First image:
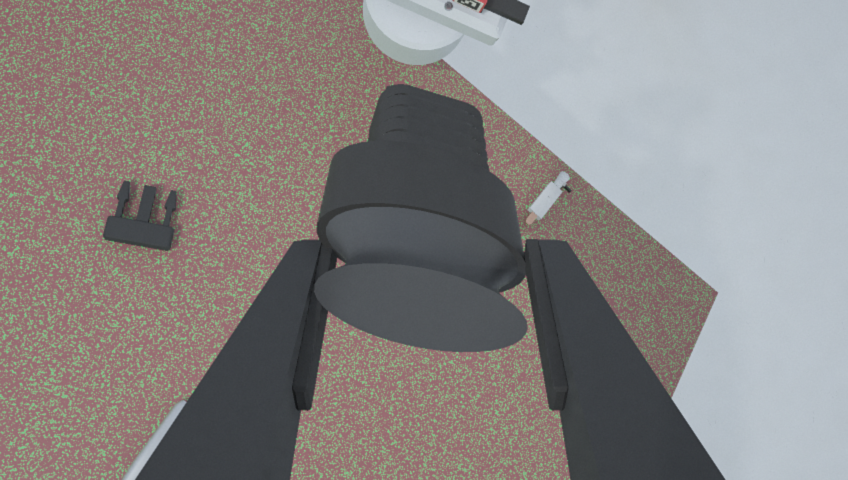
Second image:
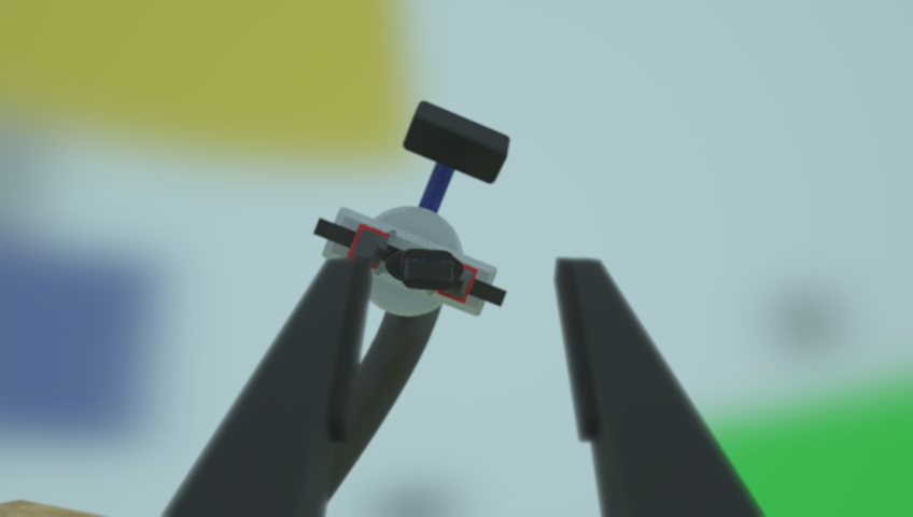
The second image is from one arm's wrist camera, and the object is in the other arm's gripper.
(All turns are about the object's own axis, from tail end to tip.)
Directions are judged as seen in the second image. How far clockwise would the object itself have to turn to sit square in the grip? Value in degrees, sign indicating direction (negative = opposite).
18
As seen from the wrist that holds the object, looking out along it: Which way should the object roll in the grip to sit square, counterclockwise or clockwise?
counterclockwise
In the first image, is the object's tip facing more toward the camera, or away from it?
away
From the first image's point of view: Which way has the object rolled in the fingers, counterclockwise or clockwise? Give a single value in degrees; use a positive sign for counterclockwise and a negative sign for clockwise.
-18
